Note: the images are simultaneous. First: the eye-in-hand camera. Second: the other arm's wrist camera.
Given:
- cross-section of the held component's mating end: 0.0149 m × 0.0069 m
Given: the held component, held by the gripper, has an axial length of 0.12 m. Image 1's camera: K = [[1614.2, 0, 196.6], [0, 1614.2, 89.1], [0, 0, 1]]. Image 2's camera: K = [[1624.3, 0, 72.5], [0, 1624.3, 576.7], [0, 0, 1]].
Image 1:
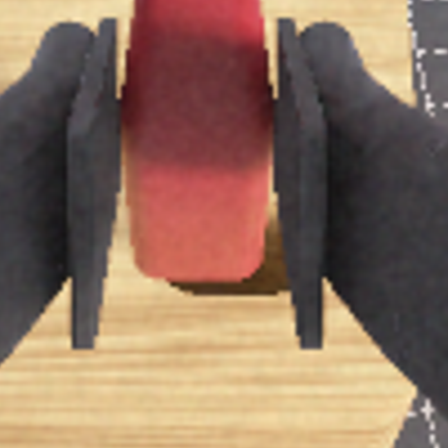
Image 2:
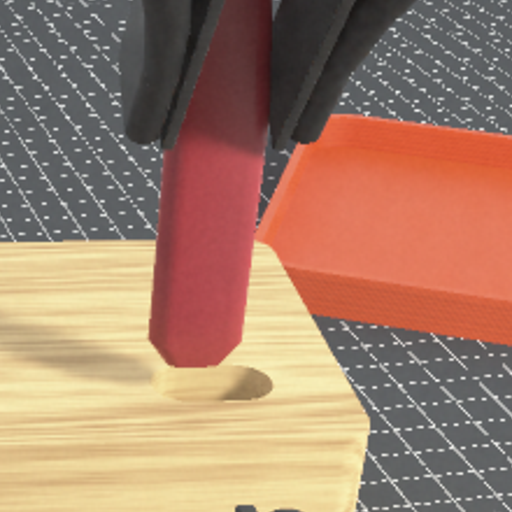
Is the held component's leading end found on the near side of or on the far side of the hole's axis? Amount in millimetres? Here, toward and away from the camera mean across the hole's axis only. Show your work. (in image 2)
Image 2: lower end at (192, 361), hole at (211, 382)
Image 1: lower end at (197, 263), hole at (234, 247)
Let g be the gap along the axis, d the offset away from image 2's camera, and s the offset to the right in image 2
s ≈ -3.4 mm
In image 2 it looks 3.1 mm out along the axis: 0.89 g + 0.46 d = 3.1
In image 1 it looks -2.1 mm out along the axis: 0.35 g + 0.92 d - 0.17 s = -2.1
Solving: g = 6.2 mm, d = -5.3 mm
=> near side, 5.3 mm

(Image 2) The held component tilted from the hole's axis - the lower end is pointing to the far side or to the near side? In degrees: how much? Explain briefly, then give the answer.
If it were straight, the held component would be seen about 63° from end-on
It's seen about 62° from end-on
Its upper end leans 63 - 62 = 1° to the near side, so its lower end points to the far side
=> far side, 1°

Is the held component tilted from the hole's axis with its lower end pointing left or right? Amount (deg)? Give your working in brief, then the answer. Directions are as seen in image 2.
Lower end at (192, 361)
50 mm back along its center line: (225, 45)
If it were straight, that would be at (223, 43)
The difference has a component of 1.9 px right
At about 7.13 px/mm, that's 1.9 / 7.13 = 0.3 mm
Its upper end leans asin(0.3 / 50) = 0° that way
=> 0°
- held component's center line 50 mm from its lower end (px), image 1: (197, 79)
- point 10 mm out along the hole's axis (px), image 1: (236, 216)
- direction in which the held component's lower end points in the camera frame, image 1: [0.00, 0.42, 0.91]
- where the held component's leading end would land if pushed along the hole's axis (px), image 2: (189, 396)
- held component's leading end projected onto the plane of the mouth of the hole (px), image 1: (197, 281)

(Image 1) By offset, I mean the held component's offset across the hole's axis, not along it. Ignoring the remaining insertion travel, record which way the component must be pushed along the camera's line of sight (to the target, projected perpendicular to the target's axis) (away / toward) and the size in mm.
Away, 4.5 mm

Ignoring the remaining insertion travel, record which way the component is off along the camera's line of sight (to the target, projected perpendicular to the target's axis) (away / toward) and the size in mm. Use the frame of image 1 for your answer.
Toward, 4.5 mm
